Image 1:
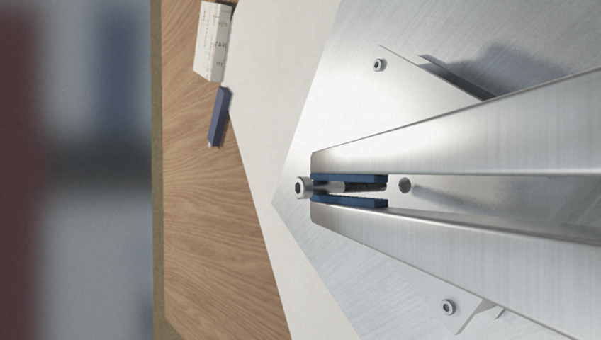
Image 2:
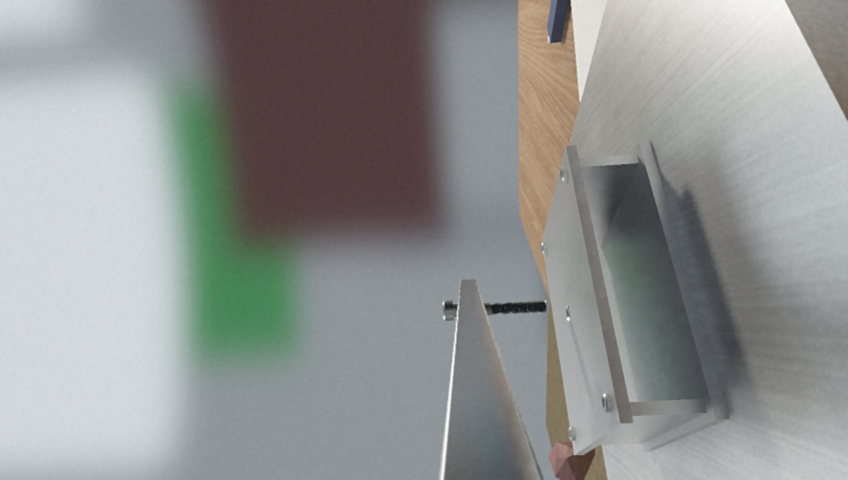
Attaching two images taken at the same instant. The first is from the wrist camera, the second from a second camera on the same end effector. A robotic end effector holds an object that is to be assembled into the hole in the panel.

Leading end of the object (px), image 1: (382, 185)
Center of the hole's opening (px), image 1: (404, 185)
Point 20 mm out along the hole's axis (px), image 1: (356, 186)
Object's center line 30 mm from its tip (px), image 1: (302, 187)
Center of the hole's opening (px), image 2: (567, 312)
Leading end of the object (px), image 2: (546, 306)
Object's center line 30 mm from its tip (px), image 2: (447, 310)
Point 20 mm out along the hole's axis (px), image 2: (500, 316)
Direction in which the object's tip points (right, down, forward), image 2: [1.00, -0.05, -0.07]
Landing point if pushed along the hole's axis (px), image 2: (565, 305)
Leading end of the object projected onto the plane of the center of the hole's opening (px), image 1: (395, 184)
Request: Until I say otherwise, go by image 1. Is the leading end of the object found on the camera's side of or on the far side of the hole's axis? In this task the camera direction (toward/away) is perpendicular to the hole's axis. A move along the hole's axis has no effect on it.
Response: Far side
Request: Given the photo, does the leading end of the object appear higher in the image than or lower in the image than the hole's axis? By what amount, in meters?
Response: Higher, 0.0002 m
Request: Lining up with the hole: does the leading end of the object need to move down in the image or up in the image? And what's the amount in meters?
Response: Down, 0.0002 m
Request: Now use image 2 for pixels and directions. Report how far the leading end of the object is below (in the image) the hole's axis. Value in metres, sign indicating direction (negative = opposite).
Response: -0.0022
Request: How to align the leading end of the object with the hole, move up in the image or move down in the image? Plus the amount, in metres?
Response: Down, 0.0022 m
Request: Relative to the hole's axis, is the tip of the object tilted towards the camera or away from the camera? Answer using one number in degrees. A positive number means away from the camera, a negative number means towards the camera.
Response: -1
